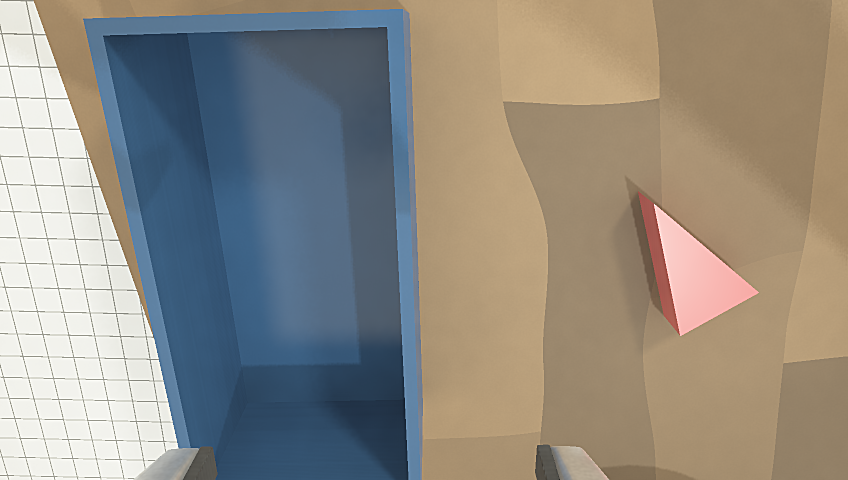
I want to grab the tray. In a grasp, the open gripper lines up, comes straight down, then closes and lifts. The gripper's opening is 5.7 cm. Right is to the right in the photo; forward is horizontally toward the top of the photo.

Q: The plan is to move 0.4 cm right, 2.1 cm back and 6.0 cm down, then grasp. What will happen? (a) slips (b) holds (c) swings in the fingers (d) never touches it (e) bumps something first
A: d
